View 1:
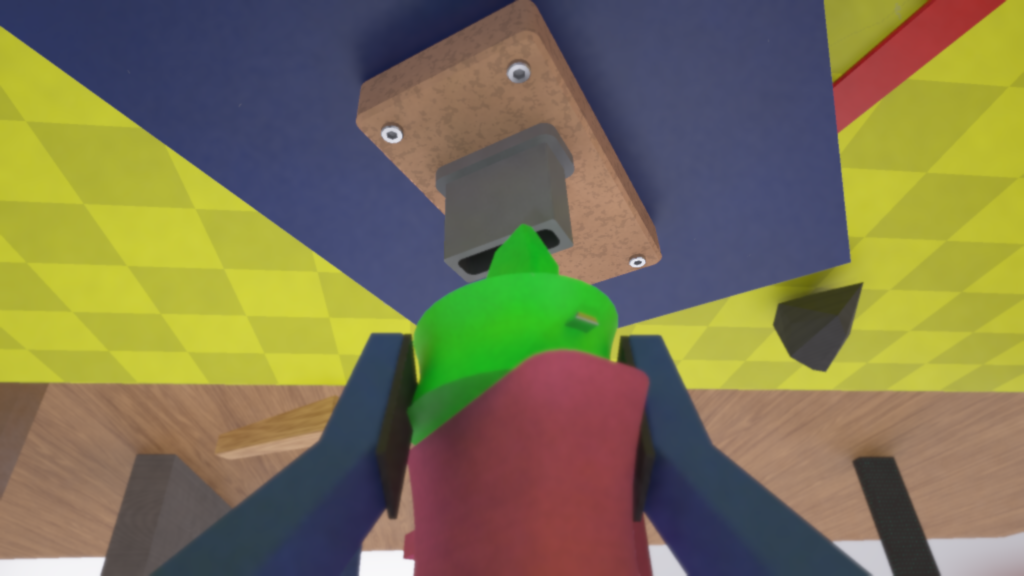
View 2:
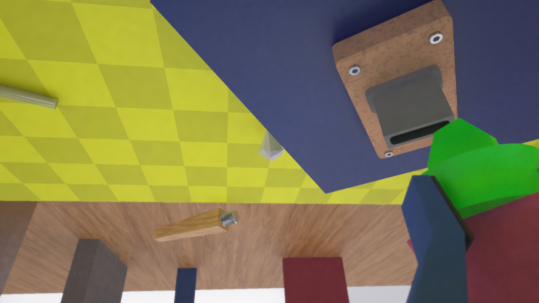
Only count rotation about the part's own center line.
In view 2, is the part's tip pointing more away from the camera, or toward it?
away
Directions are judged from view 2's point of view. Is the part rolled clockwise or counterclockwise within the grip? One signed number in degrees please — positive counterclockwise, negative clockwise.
-30.9
